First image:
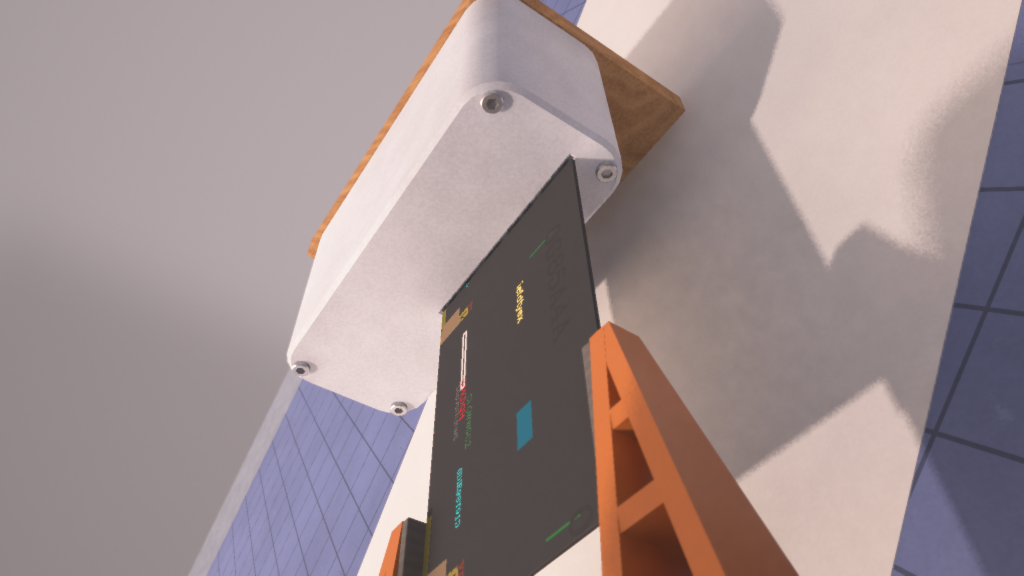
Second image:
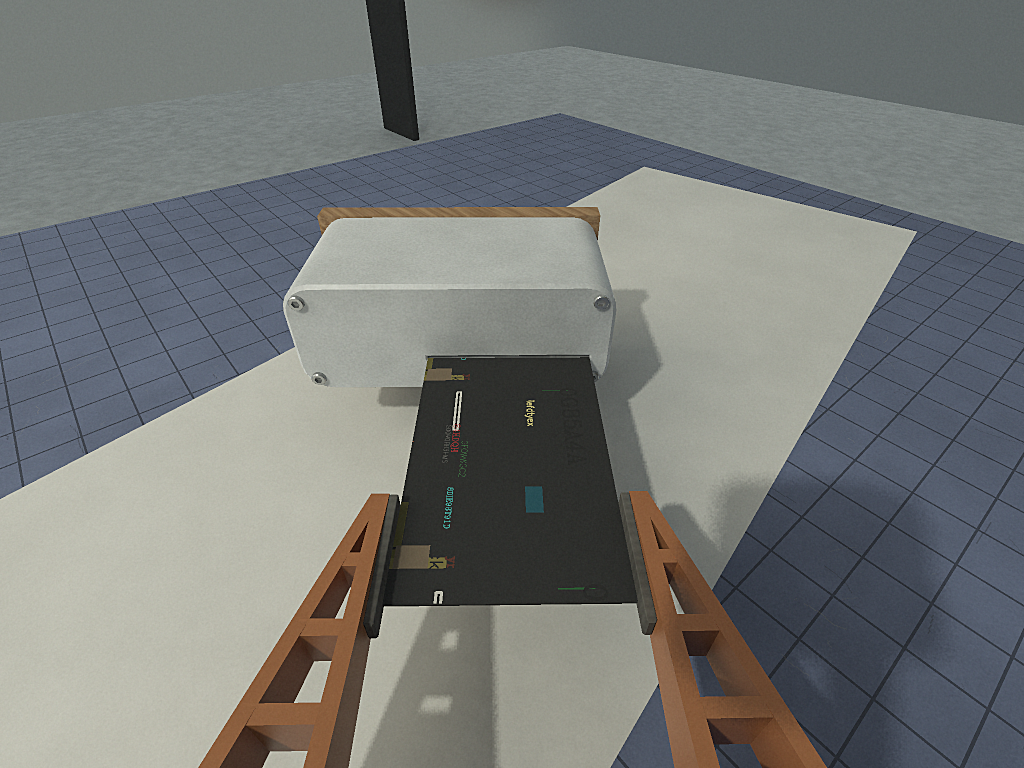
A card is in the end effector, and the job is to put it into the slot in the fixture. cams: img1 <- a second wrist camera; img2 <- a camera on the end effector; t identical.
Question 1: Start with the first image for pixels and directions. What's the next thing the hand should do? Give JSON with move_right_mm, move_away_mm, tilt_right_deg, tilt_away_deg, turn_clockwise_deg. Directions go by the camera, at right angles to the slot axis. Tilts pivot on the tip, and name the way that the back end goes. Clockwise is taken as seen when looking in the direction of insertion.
{"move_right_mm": -0.1, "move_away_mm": 0.0, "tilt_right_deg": 0, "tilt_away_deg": 0, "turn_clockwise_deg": 0}
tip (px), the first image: (503, 242)
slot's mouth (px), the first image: (502, 241)
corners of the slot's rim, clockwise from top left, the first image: (567, 159), (572, 162), (447, 311), (443, 309)
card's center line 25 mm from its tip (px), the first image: (504, 314)
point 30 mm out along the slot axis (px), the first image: (504, 330)
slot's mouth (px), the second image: (508, 357)
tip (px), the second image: (508, 358)
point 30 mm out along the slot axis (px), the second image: (509, 419)
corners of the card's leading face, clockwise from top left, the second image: (431, 357), (585, 356), (585, 359), (432, 359)
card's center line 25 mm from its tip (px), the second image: (509, 409)
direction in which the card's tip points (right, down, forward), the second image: [-0.01, -0.65, 0.76]
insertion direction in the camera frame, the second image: [-0.01, -0.65, 0.76]
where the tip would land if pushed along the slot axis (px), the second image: (508, 358)
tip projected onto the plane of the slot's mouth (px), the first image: (503, 241)
